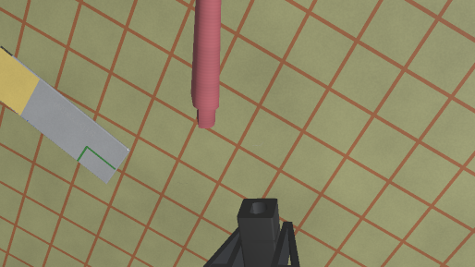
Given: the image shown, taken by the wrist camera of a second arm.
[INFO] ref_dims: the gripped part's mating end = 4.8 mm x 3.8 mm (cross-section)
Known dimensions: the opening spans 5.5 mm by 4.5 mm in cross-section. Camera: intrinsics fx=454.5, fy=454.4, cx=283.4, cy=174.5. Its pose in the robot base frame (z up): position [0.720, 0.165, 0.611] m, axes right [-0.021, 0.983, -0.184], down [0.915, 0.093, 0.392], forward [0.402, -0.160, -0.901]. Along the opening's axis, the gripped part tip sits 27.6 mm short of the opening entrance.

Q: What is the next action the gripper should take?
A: Swing the gripped part's back end 11 deg left and 8 deg away from the camera, pivoting on its tip. Turn it 20 deg clockwise, as seen from its back end. Move the gripped part 9.8 mm right and 6.0 mm away from the camera. Then slide it straight in.

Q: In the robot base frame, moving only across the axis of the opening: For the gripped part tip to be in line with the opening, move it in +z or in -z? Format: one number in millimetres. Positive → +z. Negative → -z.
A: -8.9

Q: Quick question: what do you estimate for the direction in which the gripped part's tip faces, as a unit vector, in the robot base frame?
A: [0.97, -0.14, -0.17]

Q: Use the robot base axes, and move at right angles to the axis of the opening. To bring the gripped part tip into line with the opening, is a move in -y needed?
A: no

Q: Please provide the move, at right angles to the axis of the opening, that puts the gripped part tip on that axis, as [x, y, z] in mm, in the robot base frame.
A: [-1.4, 7.1, -8.9]
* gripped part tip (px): (203, 123)
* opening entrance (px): (257, 207)
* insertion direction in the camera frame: [0.07, 0.88, 0.48]
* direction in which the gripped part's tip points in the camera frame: [-0.13, 0.81, 0.57]
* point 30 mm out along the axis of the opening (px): (244, 98)
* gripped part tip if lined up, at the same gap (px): (245, 108)
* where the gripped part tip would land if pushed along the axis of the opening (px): (221, 226)
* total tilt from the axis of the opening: 13 deg
